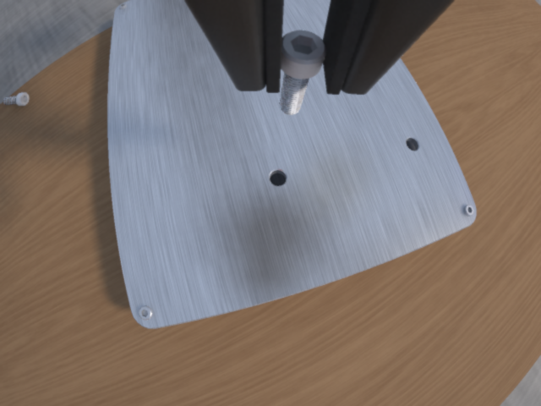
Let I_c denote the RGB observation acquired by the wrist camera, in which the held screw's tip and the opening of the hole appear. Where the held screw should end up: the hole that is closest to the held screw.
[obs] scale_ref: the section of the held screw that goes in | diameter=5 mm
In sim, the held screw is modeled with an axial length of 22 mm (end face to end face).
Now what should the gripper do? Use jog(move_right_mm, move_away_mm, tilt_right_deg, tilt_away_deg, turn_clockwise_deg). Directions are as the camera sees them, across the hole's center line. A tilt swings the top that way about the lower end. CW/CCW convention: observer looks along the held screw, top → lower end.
jog(-0.5, -5.9, -2, 6, 0)
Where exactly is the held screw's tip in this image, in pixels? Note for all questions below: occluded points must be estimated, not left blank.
[289, 105]
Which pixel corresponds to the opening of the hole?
[278, 177]
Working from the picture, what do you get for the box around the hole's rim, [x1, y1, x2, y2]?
[269, 169, 286, 185]
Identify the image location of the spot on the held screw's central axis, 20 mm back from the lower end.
[302, 50]
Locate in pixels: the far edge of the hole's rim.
[279, 169]
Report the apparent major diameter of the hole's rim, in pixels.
17 px
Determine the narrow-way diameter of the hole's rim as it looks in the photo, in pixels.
16 px
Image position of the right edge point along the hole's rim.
[286, 178]
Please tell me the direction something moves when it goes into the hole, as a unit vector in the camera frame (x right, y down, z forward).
[-0.02, 0.27, 0.96]
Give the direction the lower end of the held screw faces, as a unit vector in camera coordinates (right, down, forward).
[-0.05, 0.16, 0.99]
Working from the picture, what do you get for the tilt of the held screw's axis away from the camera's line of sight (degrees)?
29 degrees
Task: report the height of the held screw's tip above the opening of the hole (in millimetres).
30.9 mm
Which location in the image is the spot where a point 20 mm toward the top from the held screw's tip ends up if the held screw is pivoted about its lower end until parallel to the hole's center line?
[299, 41]
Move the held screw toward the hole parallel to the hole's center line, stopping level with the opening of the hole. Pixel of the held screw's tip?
[281, 160]
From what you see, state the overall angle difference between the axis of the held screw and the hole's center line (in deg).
7 degrees
